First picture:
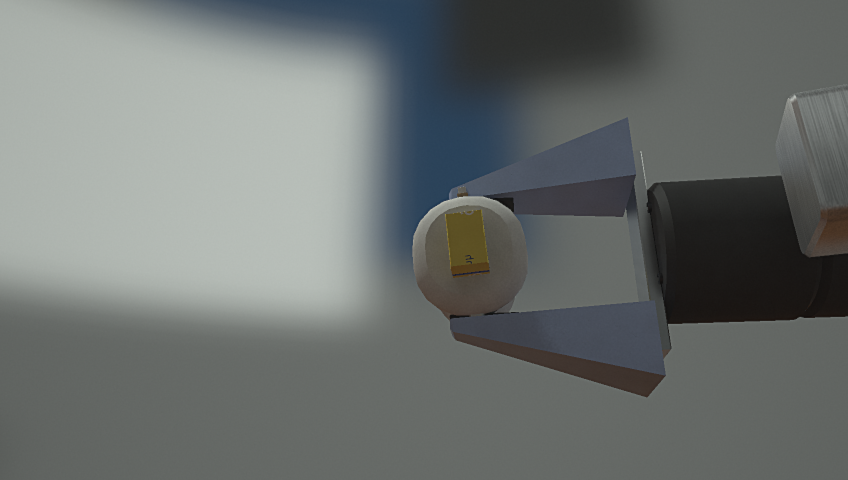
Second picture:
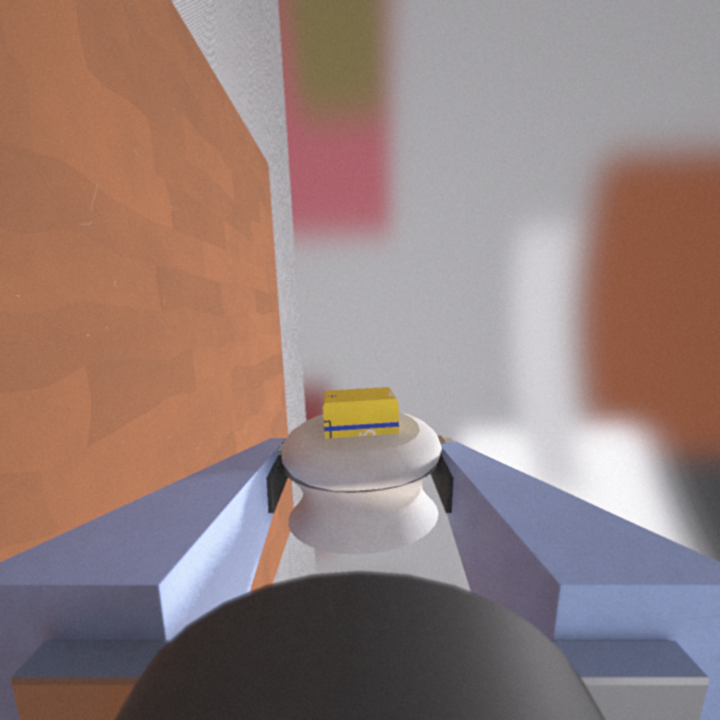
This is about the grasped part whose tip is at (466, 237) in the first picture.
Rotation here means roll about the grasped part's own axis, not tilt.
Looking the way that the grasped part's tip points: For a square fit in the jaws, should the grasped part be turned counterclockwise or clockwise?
Counterclockwise
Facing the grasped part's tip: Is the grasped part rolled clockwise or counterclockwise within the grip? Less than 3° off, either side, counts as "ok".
Counterclockwise
